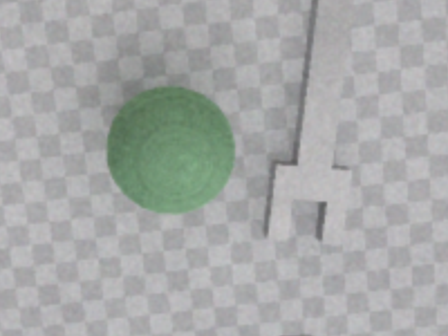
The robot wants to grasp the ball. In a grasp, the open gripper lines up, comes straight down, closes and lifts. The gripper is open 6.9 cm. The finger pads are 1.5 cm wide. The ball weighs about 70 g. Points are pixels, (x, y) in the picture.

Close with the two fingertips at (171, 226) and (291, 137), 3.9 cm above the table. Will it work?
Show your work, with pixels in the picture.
Way in: clear.
The fingers overlap it by 1.4 cm from their tips.
They only catch its edge, so the first finger pushes it aside.
Answer: No
